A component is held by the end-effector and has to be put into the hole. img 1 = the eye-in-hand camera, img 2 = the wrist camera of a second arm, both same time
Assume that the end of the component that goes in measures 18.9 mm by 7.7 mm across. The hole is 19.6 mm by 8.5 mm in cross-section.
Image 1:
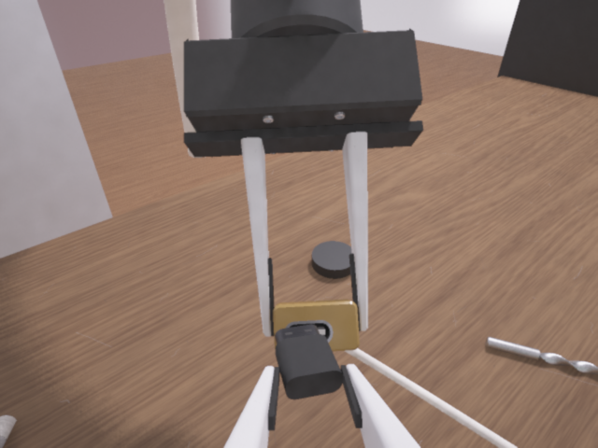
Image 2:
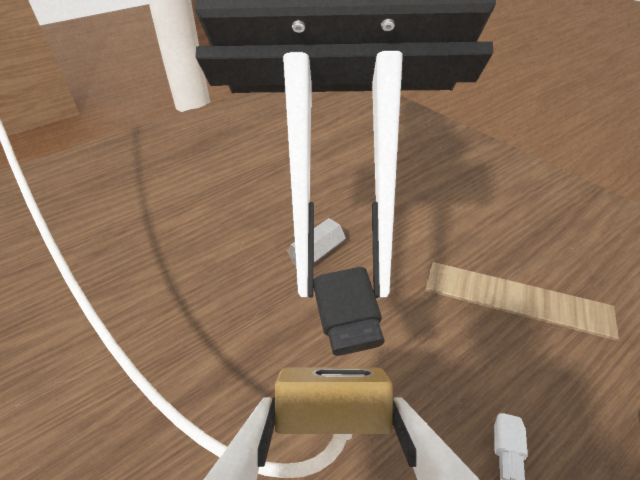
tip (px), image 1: (296,333)
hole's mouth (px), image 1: (308,333)
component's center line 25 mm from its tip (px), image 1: (311,377)
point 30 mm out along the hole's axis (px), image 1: (311,345)
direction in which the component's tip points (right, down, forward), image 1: [-0.24, -0.40, 0.88]
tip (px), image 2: (358,347)
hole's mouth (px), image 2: (343,372)
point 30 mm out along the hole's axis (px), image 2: (342,287)
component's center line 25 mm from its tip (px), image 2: (342,286)
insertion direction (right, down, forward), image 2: [0.00, 1.00, -0.07]
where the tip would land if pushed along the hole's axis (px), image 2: (359,373)
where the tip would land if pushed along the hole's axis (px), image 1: (296,330)

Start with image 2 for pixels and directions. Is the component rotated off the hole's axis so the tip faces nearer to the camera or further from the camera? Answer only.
nearer

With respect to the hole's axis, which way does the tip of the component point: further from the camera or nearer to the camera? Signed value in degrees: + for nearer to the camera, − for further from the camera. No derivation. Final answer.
+31

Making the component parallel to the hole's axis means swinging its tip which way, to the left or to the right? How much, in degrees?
left, 14°

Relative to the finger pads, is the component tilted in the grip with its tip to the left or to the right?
right

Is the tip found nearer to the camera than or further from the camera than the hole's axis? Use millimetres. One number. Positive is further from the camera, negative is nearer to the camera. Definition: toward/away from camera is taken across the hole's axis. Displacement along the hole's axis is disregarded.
-1

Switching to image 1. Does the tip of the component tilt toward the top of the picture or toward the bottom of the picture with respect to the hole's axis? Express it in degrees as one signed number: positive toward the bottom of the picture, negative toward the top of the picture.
-31

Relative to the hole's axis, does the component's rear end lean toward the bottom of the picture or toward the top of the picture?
down
